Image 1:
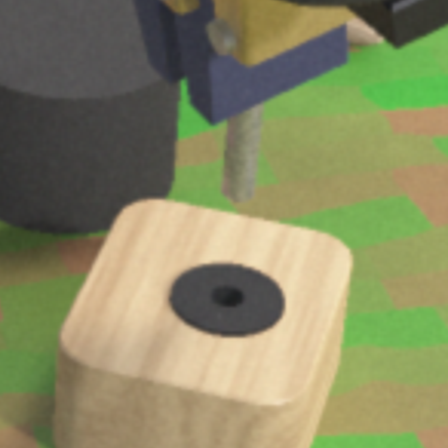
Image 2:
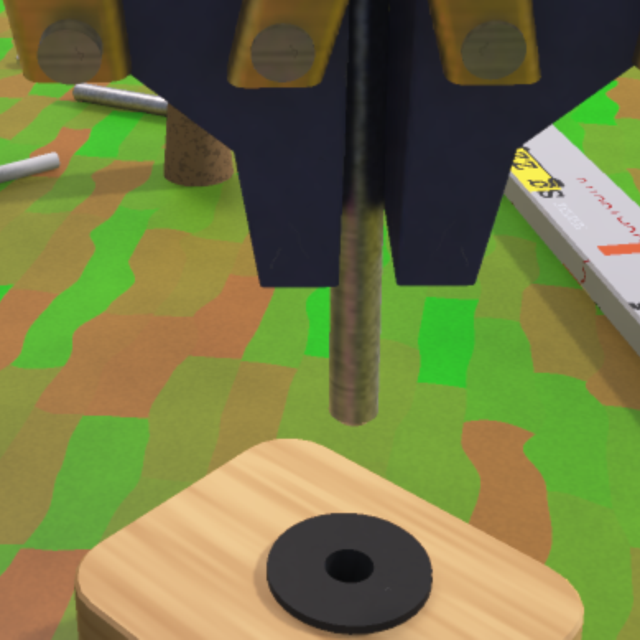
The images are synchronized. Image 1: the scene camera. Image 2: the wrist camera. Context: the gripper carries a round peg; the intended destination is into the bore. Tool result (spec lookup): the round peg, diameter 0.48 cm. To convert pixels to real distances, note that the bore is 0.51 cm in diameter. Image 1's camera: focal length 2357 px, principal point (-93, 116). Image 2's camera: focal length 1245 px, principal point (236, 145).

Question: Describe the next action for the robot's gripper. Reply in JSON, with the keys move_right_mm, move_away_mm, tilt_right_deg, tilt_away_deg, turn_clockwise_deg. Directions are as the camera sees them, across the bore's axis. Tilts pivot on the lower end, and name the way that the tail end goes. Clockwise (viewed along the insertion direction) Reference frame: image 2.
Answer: {"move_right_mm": -0.1, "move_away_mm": 0.0, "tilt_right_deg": 0, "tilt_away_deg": 0, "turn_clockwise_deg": 0}
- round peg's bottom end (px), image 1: (237, 196)
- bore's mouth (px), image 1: (227, 296)
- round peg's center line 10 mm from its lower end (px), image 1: (243, 138)
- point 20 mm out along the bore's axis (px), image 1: (238, 185)
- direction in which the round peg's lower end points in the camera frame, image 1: [-0.01, 0.84, 0.54]
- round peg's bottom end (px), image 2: (353, 416)
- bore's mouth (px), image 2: (349, 565)
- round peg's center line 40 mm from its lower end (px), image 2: (360, 21)
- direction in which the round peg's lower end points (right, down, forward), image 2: [0.02, 0.93, 0.37]
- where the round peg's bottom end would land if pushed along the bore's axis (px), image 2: (349, 565)
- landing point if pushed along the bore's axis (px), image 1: (227, 296)
